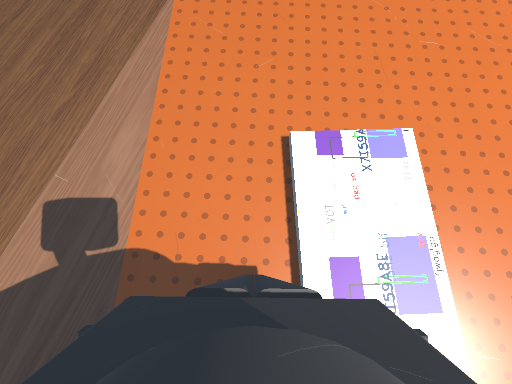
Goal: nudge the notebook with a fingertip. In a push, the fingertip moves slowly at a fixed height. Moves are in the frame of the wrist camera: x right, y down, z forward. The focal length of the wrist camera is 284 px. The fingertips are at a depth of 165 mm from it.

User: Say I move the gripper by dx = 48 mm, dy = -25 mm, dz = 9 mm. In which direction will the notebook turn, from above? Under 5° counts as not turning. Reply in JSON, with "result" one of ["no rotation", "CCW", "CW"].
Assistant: {"result": "no rotation"}

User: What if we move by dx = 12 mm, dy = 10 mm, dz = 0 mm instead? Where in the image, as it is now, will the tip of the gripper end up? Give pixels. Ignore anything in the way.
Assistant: (274, 306)
